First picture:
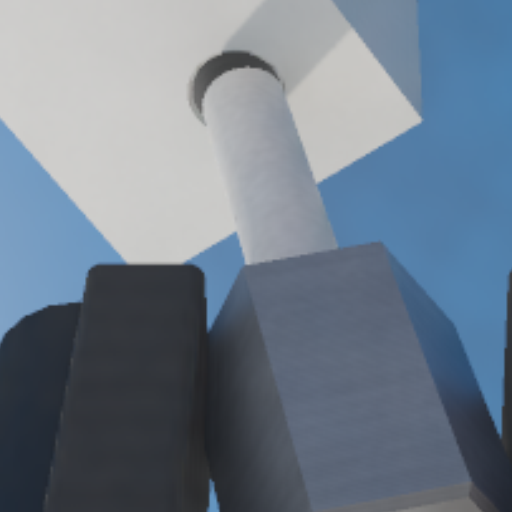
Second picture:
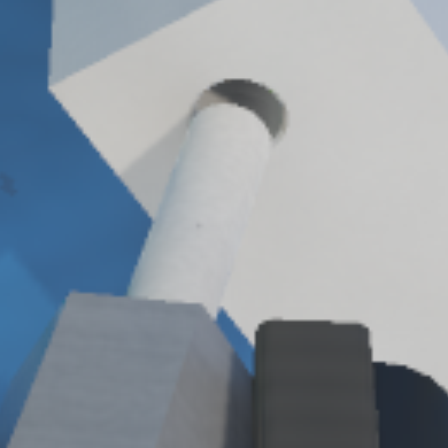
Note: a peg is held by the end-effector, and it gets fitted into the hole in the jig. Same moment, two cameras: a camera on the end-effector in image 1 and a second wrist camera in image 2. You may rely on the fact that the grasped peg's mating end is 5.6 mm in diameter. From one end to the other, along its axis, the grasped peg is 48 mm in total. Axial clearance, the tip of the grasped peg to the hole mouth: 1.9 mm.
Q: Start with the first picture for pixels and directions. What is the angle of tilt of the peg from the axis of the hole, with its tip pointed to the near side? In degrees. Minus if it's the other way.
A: +1.3
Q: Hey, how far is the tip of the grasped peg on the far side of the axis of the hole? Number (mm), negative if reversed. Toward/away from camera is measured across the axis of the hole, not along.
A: -0.3
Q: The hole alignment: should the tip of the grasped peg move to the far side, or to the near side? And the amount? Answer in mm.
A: 0.3 mm to the far side
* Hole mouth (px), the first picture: (236, 93)
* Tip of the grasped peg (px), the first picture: (243, 104)
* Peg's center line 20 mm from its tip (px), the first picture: (298, 275)
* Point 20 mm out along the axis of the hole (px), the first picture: (221, 252)
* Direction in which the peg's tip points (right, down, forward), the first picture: [-0.20, -0.57, 0.80]
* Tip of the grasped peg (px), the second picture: (229, 140)
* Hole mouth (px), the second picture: (237, 119)
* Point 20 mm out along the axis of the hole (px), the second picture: (242, 313)
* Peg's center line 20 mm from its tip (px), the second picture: (166, 318)
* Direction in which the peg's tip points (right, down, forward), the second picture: [0.23, -0.48, 0.85]
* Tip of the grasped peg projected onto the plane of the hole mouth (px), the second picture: (228, 122)
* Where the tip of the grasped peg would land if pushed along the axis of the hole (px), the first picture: (245, 90)
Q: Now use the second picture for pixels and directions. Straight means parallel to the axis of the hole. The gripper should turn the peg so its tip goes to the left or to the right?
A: So the tip goes to the left.
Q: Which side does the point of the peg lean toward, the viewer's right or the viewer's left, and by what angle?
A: The viewer's right, 11.4°
